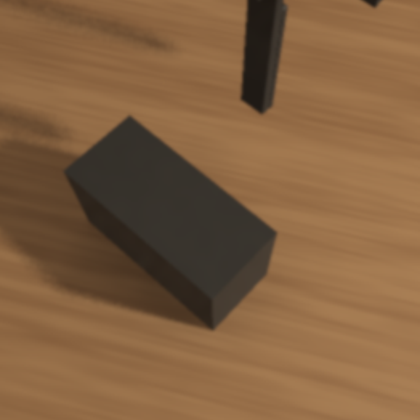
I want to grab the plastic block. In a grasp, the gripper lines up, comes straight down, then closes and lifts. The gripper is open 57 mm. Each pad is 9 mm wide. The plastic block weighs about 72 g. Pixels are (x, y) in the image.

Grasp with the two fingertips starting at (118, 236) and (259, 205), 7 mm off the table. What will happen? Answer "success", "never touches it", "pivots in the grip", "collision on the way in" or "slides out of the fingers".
collision on the way in
